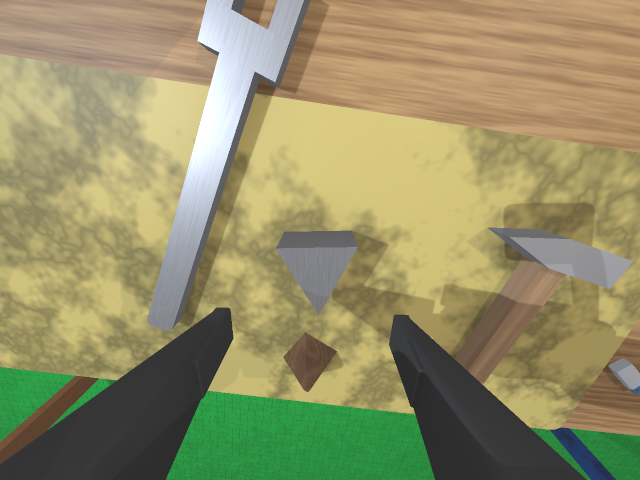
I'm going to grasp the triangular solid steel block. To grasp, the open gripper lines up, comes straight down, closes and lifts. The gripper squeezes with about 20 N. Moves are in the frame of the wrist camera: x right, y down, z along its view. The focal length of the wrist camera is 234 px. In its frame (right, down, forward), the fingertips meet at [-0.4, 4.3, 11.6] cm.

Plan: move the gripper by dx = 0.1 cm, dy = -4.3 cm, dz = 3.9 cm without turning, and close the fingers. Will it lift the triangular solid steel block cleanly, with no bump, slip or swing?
Yes.

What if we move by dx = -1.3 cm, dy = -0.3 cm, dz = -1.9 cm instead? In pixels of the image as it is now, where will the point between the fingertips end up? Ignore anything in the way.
[278, 335]

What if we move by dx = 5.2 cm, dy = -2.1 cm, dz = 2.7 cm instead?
[397, 276]

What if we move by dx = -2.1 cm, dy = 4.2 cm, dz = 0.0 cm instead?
[268, 410]

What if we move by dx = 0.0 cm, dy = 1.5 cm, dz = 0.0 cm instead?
[311, 357]
